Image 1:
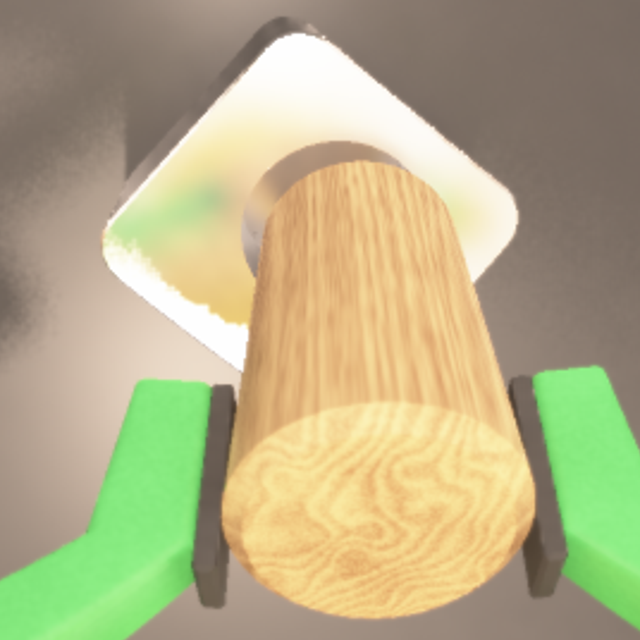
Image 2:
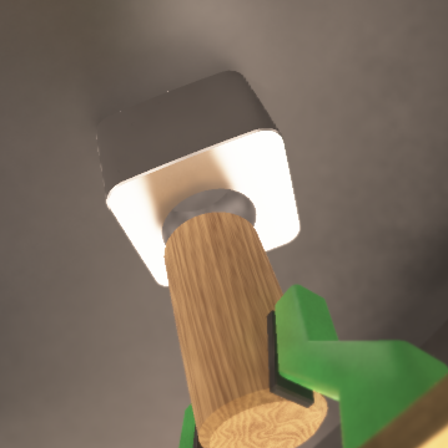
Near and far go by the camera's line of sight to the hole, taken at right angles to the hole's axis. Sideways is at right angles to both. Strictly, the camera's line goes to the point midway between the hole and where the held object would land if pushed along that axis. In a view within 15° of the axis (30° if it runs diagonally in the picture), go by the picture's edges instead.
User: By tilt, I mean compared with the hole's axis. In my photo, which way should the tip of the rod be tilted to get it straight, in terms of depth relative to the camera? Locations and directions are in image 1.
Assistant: Away from the camera
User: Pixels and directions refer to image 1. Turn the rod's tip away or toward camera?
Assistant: away
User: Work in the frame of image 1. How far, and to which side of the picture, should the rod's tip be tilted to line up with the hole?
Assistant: 8° to the left
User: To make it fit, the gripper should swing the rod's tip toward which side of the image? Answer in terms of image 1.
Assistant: Left
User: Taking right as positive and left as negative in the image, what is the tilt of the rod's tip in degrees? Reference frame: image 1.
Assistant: 8°
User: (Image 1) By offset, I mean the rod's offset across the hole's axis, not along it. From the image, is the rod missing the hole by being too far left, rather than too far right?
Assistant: No
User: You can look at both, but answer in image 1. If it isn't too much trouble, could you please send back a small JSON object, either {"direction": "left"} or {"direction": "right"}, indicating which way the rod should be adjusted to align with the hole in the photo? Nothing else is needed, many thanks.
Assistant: {"direction": "left"}
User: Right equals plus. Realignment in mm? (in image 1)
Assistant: -2.4 mm
